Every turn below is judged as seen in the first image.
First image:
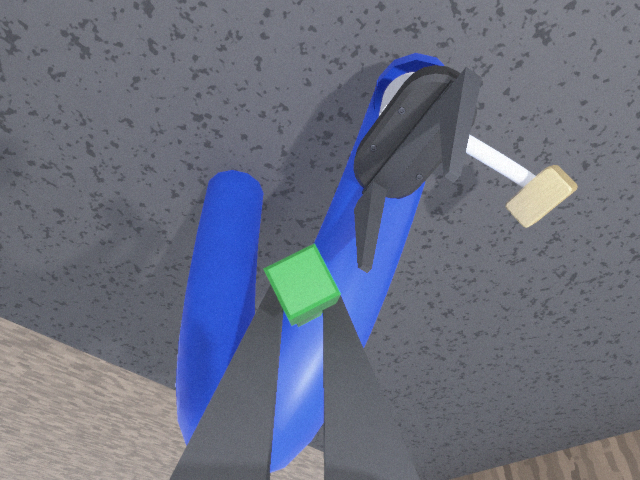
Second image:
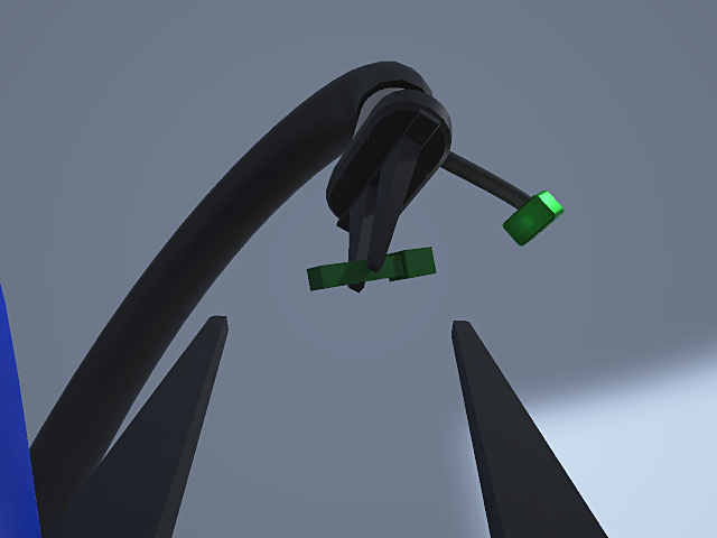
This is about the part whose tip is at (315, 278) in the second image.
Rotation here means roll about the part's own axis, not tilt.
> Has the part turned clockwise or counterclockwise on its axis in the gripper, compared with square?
counterclockwise
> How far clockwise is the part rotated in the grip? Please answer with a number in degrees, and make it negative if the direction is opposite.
-28
